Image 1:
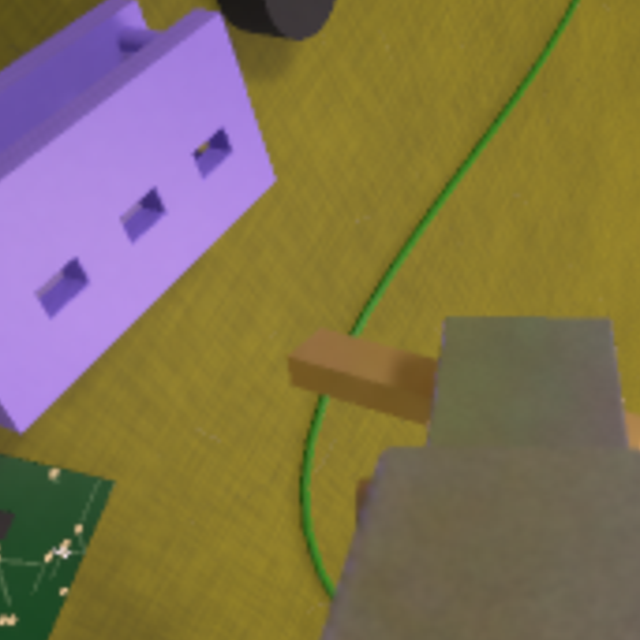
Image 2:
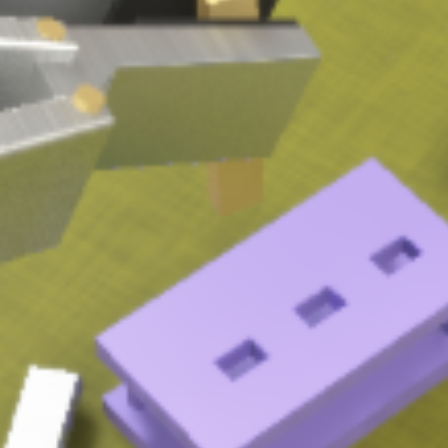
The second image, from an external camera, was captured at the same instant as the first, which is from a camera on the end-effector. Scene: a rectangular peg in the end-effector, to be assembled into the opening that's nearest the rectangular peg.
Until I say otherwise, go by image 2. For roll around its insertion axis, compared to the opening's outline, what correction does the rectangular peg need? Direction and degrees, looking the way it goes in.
Counterclockwise 14°
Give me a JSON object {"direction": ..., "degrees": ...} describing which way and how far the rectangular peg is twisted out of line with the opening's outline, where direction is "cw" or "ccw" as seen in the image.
{"direction": "cw", "degrees": 14}
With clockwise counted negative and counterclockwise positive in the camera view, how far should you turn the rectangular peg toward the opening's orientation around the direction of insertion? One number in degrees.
+14°
